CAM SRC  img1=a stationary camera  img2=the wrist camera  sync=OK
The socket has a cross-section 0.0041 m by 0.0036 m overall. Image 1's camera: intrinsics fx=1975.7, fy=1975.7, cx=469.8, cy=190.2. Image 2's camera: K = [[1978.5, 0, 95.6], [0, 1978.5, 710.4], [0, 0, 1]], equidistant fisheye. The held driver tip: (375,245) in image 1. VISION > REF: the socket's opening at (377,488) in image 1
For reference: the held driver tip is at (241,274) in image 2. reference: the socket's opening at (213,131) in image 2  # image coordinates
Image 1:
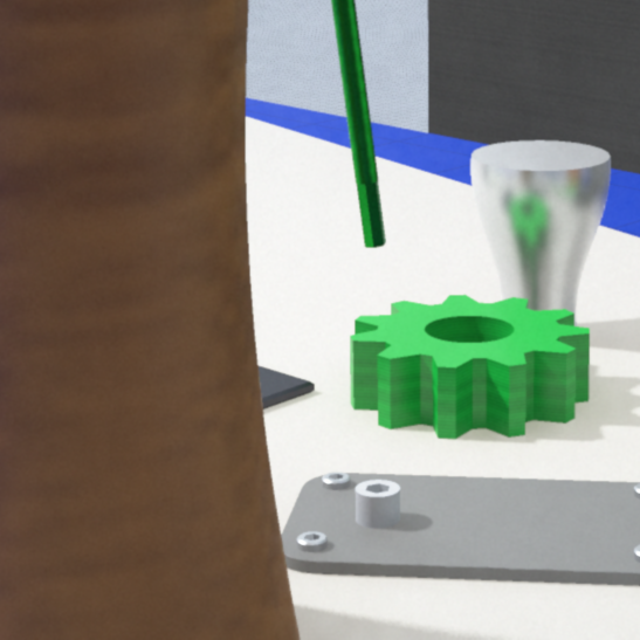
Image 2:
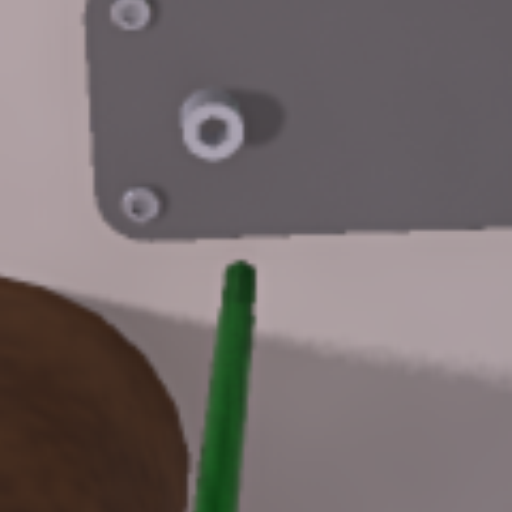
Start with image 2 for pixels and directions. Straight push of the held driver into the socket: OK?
Not yet. Tilt the held driver's rear end 7° right and 3° away from the camera, pivoting on its leading end. Turn it 2° counterclockwise, as seen from its rear end. Then push it straight in.
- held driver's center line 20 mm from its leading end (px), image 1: (358,116)
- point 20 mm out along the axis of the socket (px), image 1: (376,366)
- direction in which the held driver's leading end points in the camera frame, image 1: [0.12, 0.97, 0.20]
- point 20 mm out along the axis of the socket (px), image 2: (226,201)
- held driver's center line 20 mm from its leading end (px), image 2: (231,367)
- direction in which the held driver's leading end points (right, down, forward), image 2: [0.11, -0.60, 0.79]
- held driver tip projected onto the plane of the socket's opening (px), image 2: (213,128)
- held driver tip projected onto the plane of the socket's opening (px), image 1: (378,487)

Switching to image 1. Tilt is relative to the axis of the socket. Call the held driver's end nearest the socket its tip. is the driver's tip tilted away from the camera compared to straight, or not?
no
